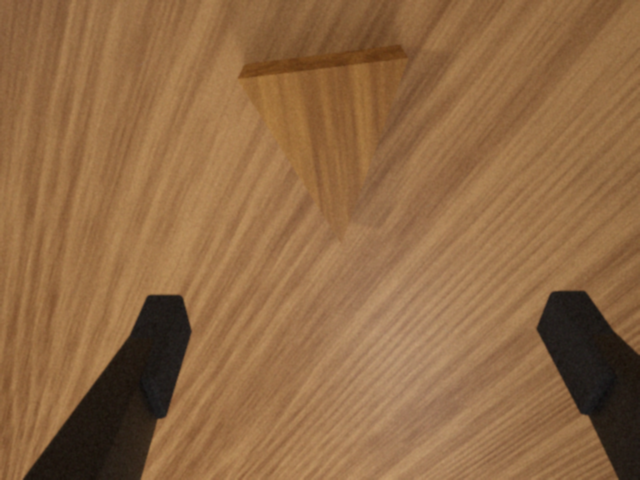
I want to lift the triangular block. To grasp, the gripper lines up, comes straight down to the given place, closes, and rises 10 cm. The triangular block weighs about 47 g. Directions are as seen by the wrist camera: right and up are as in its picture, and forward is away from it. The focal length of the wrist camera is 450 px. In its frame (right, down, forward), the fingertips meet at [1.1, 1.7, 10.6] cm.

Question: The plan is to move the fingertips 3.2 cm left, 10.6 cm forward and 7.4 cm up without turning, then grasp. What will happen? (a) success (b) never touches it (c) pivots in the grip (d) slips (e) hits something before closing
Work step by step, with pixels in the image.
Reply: Open fingertips: [186, 119] and [362, 118]
Their height above the table: 1.5 cm
Way in: a finger hits the triangular block at [379, 136].
Answer: e

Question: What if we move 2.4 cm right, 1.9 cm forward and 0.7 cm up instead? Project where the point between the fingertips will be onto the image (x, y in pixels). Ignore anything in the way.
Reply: [442, 274]

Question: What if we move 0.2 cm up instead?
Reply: [364, 301]
